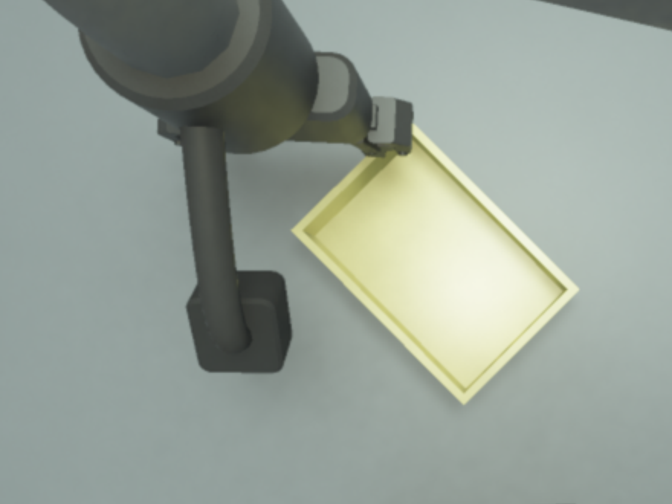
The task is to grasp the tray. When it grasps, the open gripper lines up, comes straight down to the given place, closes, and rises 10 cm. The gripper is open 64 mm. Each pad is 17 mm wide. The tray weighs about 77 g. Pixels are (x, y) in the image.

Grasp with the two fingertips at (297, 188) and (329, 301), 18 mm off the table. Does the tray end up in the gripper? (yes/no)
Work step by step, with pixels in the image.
Way in: clear.
The fingers overlap it by 17 mm from their tips.
They meet a corner or a slope.
That's too steep for friction to hold.
Answer: no
